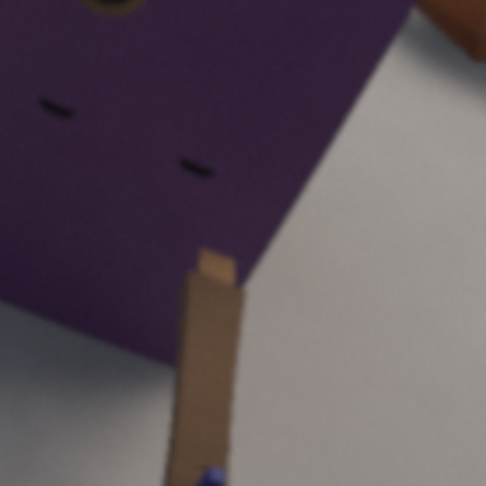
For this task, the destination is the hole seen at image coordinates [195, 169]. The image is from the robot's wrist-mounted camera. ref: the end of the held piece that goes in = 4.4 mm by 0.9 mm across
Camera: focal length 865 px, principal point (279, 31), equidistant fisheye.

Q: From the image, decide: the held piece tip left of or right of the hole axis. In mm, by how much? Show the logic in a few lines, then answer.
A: Tip at (216, 257), hole at (195, 169)
Gap along the axis ≈ 10.3 mm
Pushed straight in, it lands at (221, 208)
Its miss has a component of 30.1 px right
Scale that way ≈ 7.77 px/mm
Offset = 30.1 / 7.77 = 3.9 mm
So: Right, 3.9 mm

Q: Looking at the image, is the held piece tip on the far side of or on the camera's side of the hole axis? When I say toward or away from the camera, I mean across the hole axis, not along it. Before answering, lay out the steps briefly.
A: Tip at (216, 257), hole at (195, 169)
Gap along the axis ≈ 10.3 mm
Pushed straight in, it lands at (221, 208)
Its miss has a component of 36.0 px away from the camera
Scale that way ≈ 6.39 px/mm
Offset = 36.0 / 6.39 = 5.6 mm
So: Far side

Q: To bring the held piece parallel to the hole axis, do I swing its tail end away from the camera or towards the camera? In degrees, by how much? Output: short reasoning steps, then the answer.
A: If it were straight, the held piece would be seen about 39° from end-on
It's seen about 39° from end-on
Its tail end leans 39 - 39 = 0°
So: 0°
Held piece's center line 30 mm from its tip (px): (198, 451)
